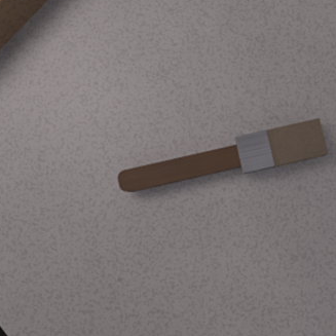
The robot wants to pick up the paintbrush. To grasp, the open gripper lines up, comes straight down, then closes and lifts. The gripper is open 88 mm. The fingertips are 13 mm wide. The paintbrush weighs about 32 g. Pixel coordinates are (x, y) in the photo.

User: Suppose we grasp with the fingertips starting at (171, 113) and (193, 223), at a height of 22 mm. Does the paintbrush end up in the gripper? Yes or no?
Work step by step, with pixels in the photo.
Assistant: Way in: clear.
Between the pads: nothing. They close 10 mm short of it.
Answer: No
